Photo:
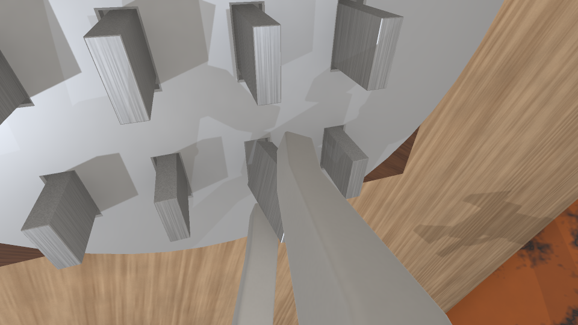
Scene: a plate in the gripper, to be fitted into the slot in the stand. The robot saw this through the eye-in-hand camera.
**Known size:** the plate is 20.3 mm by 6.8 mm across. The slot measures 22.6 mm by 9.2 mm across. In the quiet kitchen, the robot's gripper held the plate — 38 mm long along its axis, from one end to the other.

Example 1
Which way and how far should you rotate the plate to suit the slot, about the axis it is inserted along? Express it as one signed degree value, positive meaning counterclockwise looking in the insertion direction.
+18.1°
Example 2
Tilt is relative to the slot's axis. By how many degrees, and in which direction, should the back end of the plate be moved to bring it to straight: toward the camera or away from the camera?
8.4°, away from the camera
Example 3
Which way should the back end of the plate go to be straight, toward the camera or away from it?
Away from the camera, by 8.4°.
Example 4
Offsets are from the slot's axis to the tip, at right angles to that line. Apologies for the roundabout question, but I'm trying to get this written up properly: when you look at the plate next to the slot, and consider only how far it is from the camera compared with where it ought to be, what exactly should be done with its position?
Move it farther from the camera
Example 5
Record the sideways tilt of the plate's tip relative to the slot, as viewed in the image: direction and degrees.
Left, 8.0°
